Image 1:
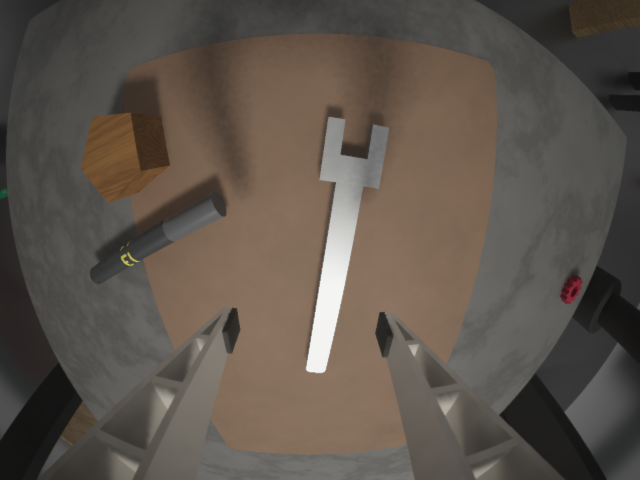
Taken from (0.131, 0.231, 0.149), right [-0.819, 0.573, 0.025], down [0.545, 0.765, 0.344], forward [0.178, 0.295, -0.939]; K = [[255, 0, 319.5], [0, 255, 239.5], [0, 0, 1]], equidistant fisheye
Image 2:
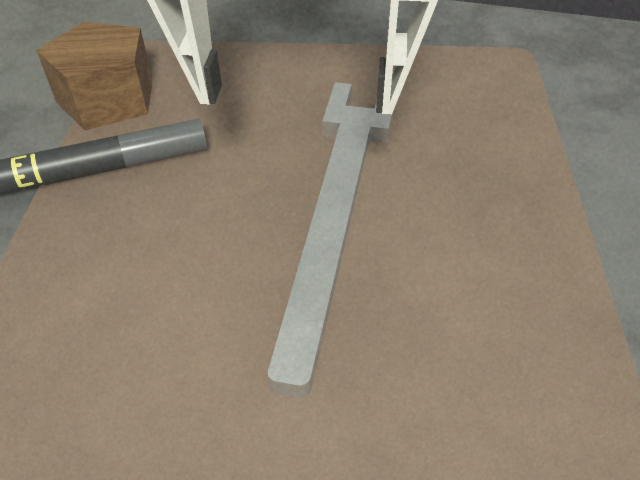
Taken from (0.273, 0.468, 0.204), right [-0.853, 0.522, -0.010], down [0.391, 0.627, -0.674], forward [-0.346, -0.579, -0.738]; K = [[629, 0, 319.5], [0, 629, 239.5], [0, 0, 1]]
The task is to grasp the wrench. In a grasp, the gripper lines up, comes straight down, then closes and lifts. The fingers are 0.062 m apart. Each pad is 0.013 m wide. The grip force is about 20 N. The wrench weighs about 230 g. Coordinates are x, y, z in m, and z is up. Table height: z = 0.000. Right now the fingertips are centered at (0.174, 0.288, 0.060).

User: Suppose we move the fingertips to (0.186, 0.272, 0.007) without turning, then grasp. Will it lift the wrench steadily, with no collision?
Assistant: No.

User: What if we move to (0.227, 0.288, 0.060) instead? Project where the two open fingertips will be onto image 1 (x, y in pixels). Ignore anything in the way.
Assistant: (176, 355) and (285, 369)

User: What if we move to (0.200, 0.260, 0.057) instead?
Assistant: (167, 296) and (292, 306)

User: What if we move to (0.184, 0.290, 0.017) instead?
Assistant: (248, 285) and (350, 288)

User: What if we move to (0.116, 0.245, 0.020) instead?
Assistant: (291, 154) and (411, 162)

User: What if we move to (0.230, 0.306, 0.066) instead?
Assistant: (194, 383) and (302, 395)

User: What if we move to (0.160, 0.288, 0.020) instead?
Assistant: (275, 264) and (383, 267)

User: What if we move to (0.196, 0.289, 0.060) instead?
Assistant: (210, 338) and (337, 346)

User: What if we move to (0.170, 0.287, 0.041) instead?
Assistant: (252, 291) and (374, 294)
